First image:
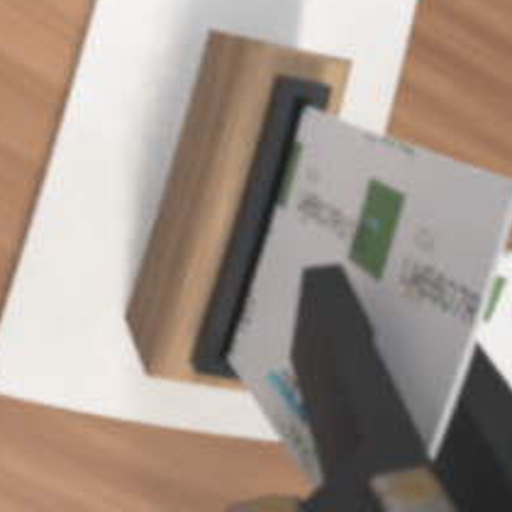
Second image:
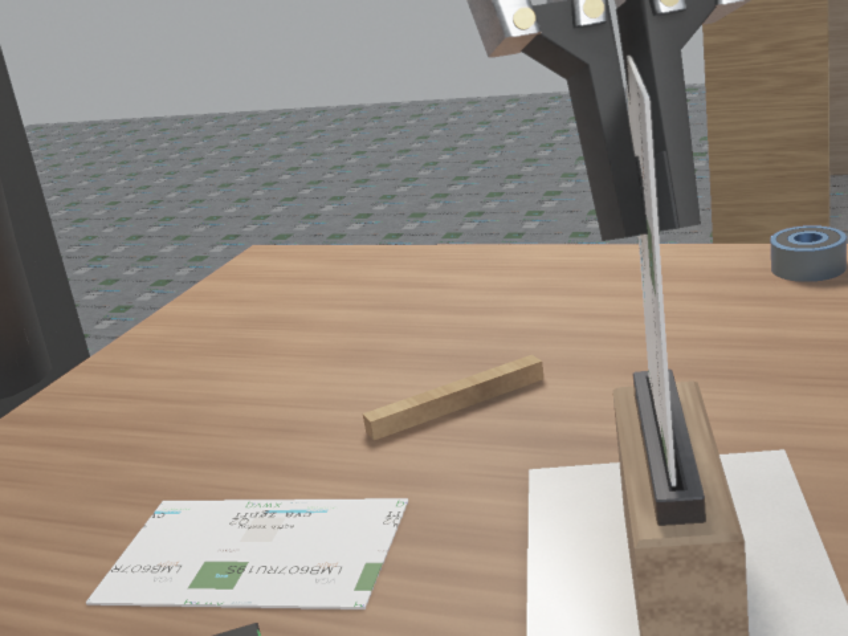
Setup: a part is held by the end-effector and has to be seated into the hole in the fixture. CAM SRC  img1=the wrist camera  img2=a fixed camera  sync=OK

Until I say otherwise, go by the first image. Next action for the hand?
Move the part 1 mm to the left. Then push it straight in.

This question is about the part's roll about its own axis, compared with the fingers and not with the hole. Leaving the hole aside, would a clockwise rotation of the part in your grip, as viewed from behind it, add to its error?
Yes

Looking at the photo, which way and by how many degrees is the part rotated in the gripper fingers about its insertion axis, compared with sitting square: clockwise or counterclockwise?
clockwise, 16°
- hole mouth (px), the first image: (266, 234)
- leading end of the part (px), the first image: (269, 236)
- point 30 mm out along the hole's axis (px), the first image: (311, 275)
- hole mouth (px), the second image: (664, 427)
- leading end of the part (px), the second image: (661, 426)
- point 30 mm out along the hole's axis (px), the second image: (656, 313)
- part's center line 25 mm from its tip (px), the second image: (654, 332)
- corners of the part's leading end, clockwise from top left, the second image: (649, 379), (652, 379), (675, 482), (671, 483)
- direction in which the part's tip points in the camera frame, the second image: [0.14, 0.91, 0.38]
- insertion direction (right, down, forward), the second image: [0.14, 0.91, 0.38]
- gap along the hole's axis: 0 mm
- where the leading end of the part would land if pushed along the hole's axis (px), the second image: (661, 427)
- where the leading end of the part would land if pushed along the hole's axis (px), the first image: (269, 236)
